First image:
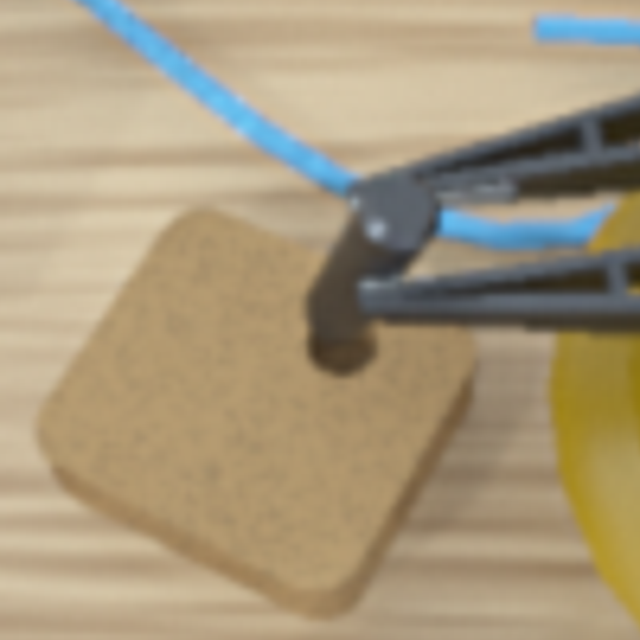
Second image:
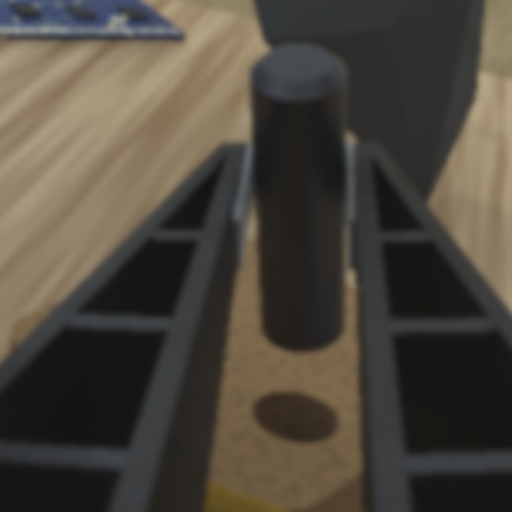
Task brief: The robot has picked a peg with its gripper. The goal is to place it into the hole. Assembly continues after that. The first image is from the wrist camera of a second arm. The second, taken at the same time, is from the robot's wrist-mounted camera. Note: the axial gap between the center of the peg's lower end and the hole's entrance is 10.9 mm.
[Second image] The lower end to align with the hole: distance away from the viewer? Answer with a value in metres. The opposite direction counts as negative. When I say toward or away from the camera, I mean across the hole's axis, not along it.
0.000
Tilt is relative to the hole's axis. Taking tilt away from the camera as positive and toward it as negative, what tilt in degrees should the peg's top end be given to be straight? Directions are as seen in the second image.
+15°
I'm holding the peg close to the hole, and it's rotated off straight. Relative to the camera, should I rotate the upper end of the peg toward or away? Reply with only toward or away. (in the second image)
away
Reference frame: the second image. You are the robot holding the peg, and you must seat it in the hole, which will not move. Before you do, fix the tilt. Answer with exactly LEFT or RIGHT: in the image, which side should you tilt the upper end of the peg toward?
RIGHT
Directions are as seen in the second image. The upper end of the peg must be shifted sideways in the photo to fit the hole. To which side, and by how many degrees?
Right, 10°
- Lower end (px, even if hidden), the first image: (336, 312)
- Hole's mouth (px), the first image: (342, 343)
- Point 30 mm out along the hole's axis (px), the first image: (328, 221)
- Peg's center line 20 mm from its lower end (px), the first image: (373, 254)
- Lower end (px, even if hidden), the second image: (303, 331)
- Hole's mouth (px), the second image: (295, 416)
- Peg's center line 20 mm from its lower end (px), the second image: (300, 185)
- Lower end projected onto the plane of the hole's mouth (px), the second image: (284, 412)
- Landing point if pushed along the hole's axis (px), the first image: (340, 352)
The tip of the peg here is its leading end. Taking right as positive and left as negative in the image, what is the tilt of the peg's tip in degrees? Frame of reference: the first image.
-14°
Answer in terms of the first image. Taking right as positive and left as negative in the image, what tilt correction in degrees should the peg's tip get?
14°
